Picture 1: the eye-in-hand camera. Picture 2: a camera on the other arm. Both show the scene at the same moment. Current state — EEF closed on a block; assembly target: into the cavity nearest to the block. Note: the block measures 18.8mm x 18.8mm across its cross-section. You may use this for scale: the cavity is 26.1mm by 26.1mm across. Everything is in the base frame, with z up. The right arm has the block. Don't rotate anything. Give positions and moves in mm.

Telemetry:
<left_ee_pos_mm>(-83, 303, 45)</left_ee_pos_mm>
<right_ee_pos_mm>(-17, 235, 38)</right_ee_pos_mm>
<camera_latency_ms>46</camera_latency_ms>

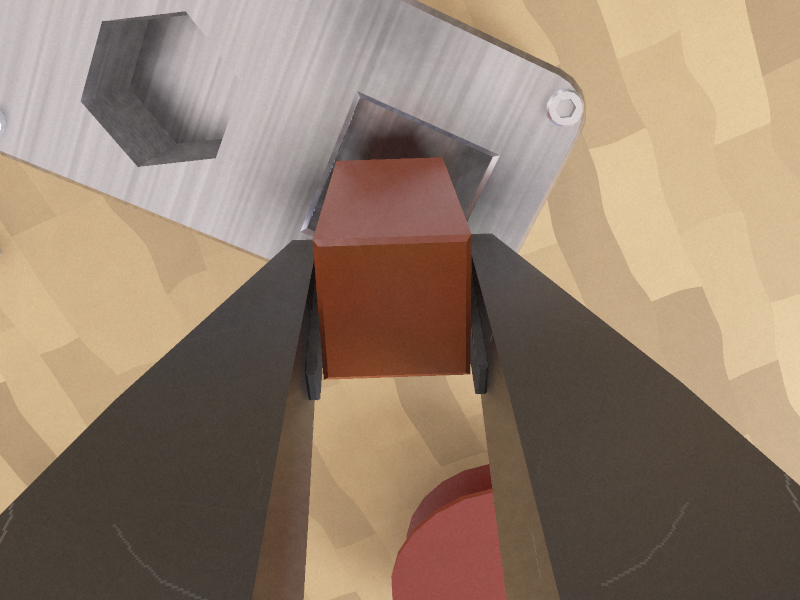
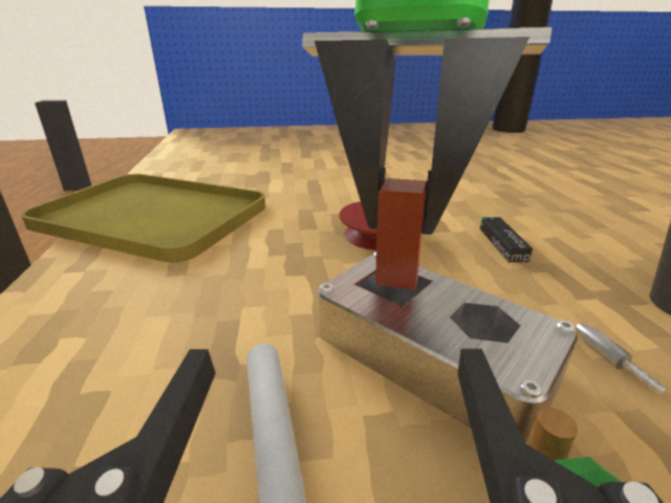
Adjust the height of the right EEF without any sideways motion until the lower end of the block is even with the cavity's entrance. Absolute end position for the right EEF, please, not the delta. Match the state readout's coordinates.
(-17, 235, 37)
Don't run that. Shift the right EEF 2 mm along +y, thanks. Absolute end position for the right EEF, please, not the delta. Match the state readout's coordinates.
(-17, 237, 38)
